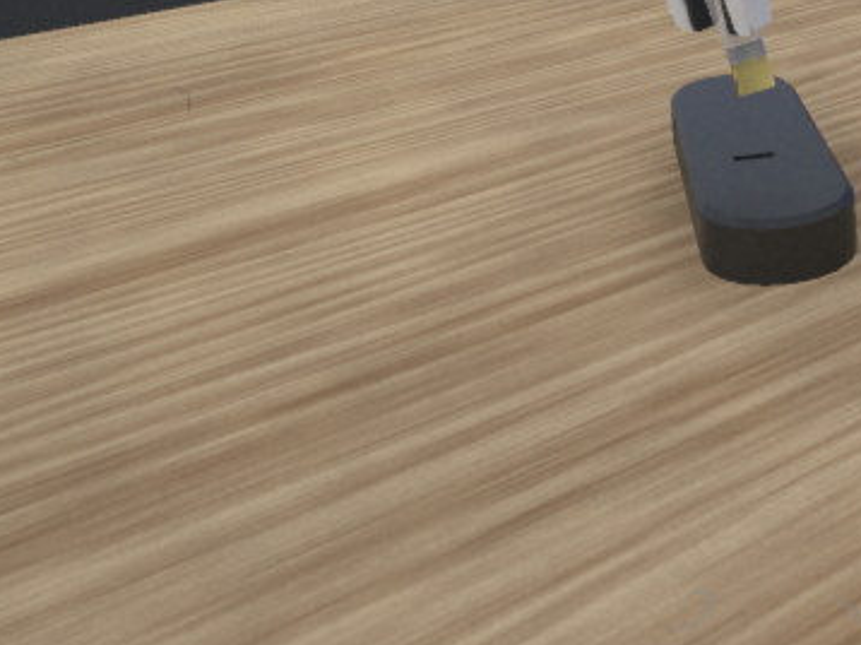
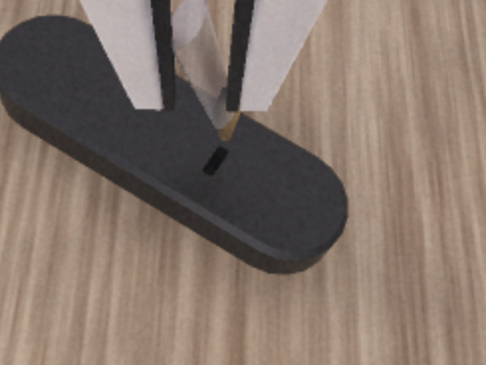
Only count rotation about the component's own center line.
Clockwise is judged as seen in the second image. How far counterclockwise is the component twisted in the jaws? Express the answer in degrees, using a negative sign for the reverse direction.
-20
